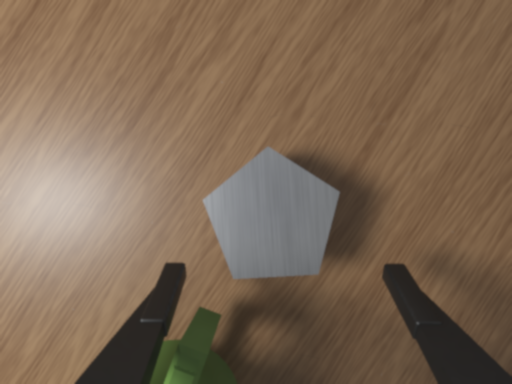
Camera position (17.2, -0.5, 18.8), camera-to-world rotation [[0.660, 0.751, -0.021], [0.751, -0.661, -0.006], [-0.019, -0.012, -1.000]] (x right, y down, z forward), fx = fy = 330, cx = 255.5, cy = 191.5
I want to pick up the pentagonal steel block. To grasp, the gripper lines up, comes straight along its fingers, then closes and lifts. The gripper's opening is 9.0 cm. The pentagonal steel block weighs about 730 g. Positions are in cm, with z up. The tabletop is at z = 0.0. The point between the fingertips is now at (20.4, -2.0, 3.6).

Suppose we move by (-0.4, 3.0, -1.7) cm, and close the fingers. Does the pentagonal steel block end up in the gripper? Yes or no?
No
